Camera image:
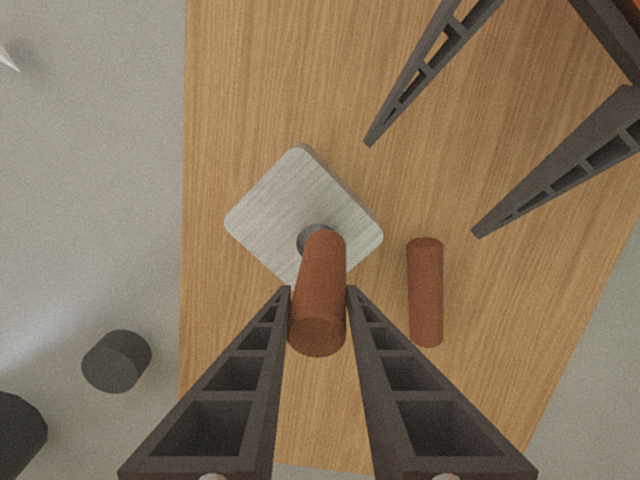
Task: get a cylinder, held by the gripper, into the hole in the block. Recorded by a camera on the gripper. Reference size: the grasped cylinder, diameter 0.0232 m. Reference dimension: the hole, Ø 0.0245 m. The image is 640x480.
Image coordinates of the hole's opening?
[317, 244]
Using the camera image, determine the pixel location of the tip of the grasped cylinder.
[325, 246]
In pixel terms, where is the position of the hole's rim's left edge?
[296, 243]
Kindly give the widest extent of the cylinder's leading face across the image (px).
34
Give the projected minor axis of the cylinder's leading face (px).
30
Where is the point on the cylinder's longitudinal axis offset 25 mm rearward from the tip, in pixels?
[323, 269]
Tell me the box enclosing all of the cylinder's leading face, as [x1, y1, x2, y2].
[308, 231, 342, 261]
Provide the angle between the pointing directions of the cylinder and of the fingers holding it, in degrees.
11.0
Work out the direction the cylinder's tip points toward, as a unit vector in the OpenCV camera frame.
[0.09, -0.44, 0.89]
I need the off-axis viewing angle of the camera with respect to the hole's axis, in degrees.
19.9
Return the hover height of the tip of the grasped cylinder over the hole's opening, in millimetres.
3.8
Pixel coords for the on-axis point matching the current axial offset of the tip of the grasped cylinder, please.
[317, 246]
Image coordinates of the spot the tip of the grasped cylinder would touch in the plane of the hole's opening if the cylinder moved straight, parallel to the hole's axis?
[325, 244]
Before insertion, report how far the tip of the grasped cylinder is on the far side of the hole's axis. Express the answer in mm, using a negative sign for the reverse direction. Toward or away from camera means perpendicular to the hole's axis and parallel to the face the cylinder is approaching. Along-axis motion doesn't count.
0.2
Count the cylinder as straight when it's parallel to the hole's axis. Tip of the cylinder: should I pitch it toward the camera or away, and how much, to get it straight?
Away, 6.4°
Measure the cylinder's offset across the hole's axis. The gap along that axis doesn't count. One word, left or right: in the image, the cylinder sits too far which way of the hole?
right
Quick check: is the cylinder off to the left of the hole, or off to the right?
It's off to the right.
